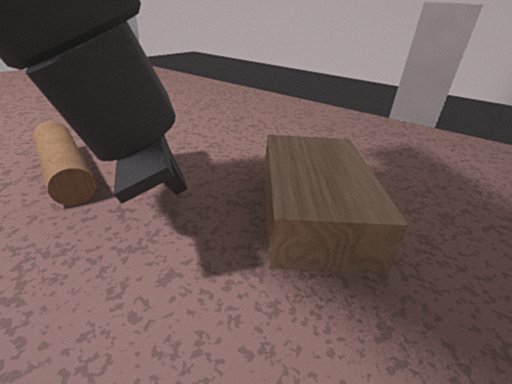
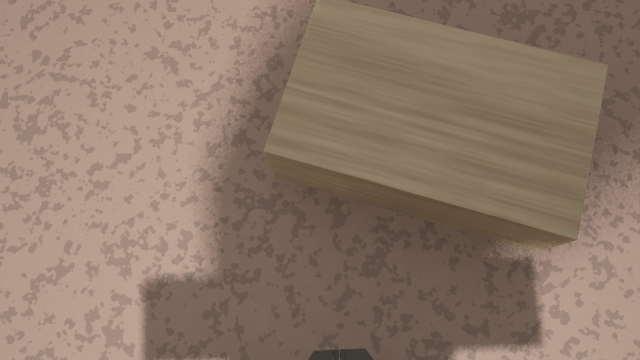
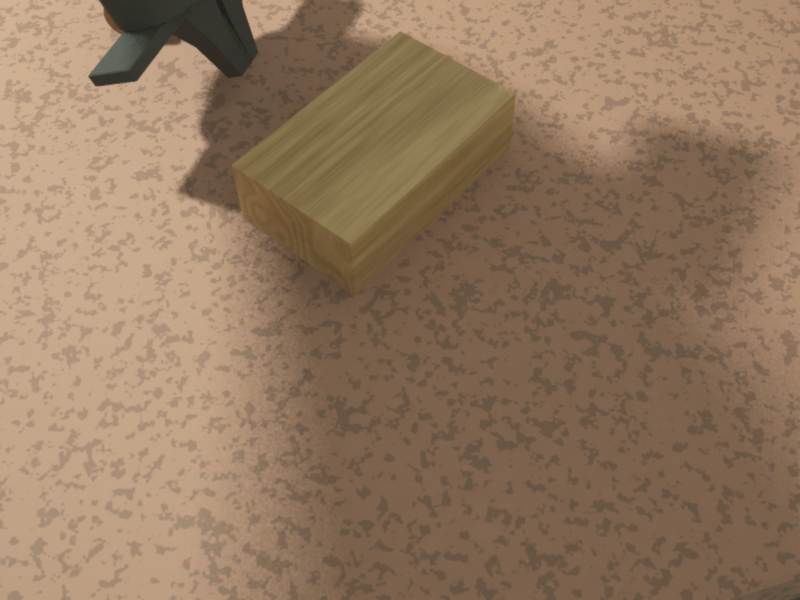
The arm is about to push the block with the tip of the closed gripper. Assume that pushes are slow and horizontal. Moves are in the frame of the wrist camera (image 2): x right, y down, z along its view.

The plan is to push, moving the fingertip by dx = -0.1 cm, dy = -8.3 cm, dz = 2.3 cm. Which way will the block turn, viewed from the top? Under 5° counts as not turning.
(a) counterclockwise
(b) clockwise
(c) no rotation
b

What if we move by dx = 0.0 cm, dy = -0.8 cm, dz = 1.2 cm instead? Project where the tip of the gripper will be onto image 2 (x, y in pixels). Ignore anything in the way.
(338, 327)

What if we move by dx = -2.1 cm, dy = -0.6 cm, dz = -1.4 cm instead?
(273, 355)

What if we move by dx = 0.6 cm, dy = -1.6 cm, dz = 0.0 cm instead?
(357, 312)

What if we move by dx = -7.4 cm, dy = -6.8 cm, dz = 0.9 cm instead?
(133, 160)
